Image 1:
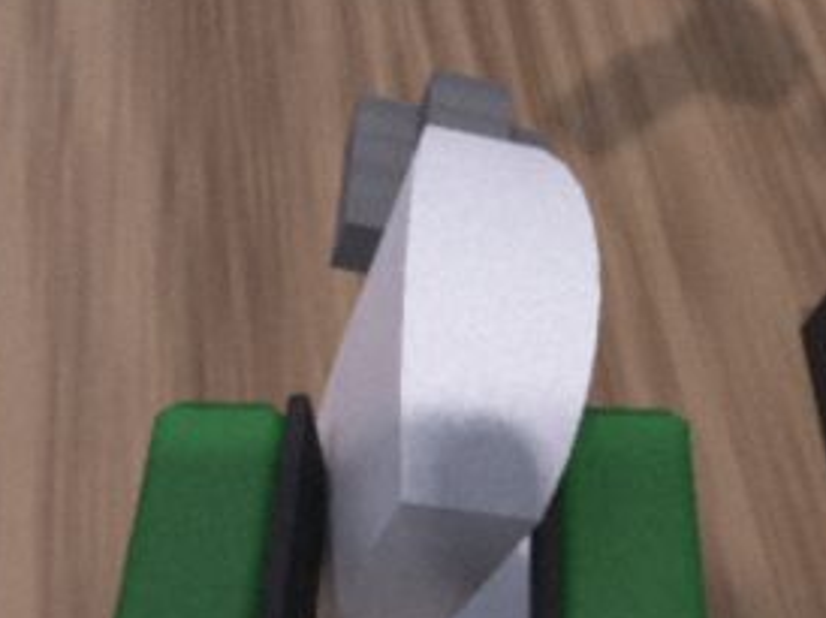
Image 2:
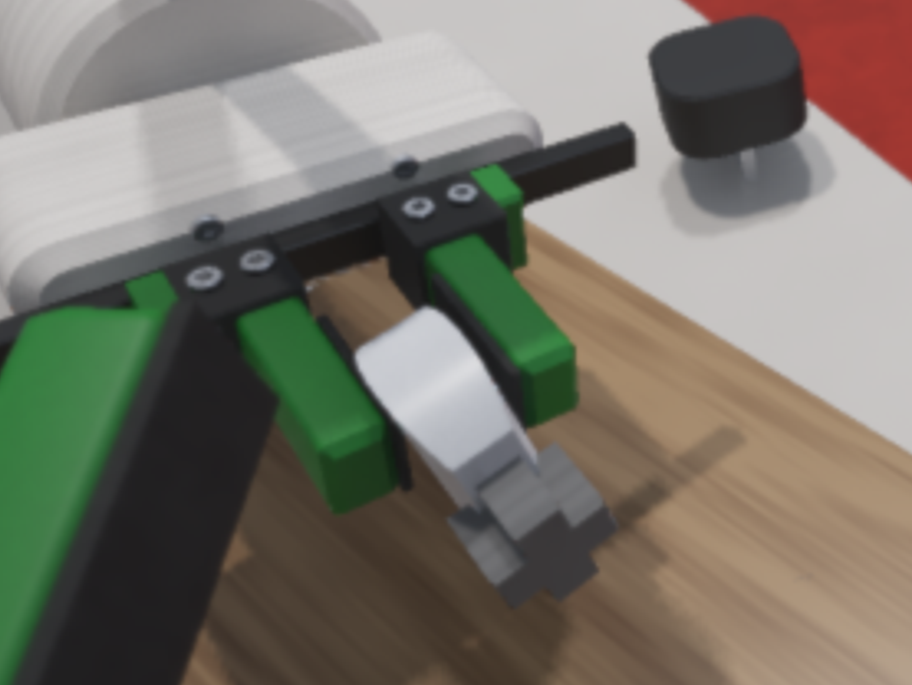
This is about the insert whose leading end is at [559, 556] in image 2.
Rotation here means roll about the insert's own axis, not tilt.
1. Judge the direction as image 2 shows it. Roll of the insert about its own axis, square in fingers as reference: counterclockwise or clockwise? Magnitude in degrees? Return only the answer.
17 degrees counterclockwise

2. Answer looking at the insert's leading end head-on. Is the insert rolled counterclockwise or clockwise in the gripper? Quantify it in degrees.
17 degrees counterclockwise
